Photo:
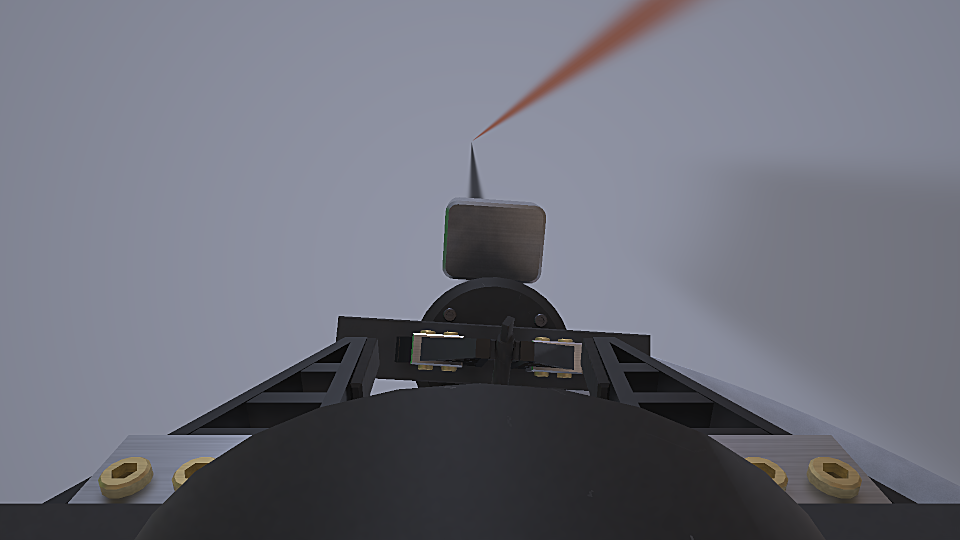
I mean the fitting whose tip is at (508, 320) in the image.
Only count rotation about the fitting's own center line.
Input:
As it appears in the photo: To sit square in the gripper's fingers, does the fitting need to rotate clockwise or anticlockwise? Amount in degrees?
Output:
27° anticlockwise
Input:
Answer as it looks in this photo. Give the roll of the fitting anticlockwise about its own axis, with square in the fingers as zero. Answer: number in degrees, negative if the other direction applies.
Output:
-27
